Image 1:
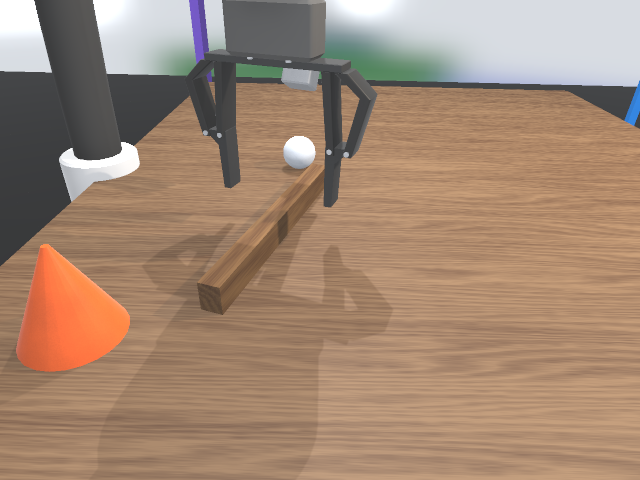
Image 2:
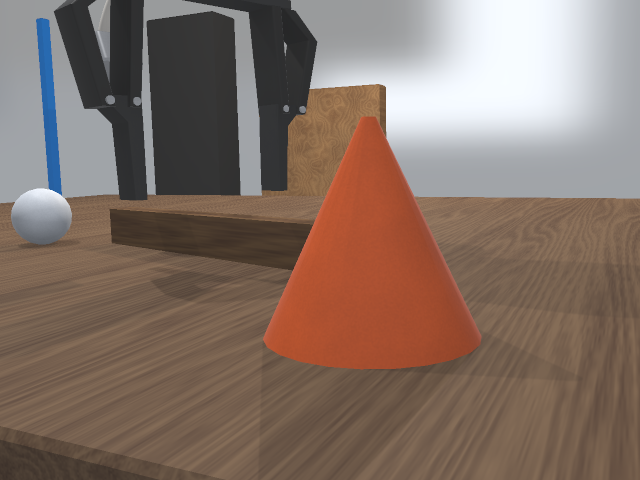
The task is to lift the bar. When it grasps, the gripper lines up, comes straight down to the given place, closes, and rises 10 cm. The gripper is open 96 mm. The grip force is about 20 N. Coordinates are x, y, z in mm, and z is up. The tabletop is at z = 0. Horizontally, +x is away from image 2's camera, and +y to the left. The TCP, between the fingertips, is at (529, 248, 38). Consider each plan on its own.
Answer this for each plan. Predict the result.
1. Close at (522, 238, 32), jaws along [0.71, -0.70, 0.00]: The fingers miss it, and close on air.
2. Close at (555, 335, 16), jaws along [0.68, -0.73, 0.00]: A finger hits the bar on the way in.
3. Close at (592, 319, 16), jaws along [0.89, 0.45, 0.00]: It slips out as the fingers close.
